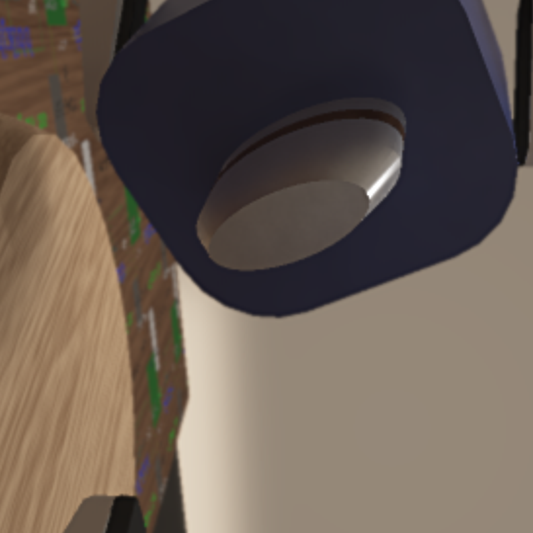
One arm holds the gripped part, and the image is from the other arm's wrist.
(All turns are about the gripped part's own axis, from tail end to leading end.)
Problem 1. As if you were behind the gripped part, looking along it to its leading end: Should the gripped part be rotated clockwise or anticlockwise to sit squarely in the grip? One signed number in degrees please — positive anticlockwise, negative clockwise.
27
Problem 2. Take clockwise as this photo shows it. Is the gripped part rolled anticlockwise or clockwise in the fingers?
anticlockwise
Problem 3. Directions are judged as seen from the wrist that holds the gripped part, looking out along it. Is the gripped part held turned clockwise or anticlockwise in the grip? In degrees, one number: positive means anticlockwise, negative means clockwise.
-27
